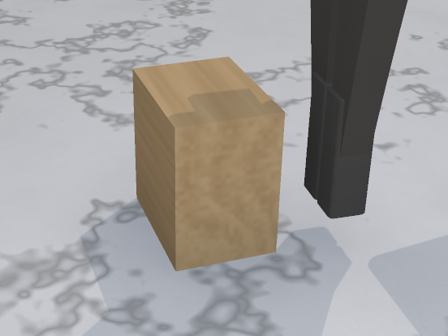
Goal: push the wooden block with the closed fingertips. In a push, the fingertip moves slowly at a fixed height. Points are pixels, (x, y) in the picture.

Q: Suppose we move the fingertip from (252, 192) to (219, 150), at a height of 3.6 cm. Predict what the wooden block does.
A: It slides along with almost no turn.
